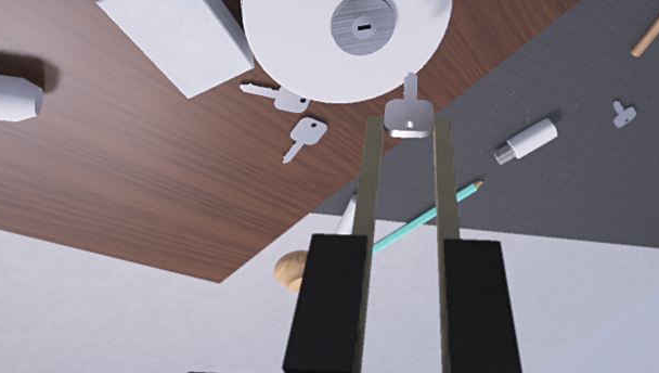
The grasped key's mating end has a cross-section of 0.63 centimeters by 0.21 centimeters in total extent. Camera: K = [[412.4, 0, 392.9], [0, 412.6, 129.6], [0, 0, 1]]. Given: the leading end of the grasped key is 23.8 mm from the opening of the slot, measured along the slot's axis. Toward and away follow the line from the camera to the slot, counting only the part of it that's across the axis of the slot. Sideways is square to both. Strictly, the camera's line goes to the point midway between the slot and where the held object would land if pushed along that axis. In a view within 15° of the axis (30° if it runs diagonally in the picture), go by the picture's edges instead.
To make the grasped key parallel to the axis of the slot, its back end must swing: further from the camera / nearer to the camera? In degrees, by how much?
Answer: further, 10 degrees

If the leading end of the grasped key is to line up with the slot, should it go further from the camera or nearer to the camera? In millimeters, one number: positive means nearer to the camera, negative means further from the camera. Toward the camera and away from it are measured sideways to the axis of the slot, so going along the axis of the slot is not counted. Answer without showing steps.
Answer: 19.2

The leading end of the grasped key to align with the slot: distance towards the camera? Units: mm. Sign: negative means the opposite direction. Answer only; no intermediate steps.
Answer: 19.2

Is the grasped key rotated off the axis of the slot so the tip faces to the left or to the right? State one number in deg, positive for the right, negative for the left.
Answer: 18

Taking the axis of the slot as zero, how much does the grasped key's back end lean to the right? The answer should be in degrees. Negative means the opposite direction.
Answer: -18
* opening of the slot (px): (364, 27)
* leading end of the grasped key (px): (410, 73)
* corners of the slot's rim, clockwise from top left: (357, 26), (370, 24), (371, 28), (357, 30)
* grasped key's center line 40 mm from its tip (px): (408, 131)
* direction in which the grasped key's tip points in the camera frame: [0.05, -0.67, 0.74]
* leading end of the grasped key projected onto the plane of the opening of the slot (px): (394, 47)
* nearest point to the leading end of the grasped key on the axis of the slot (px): (378, 53)
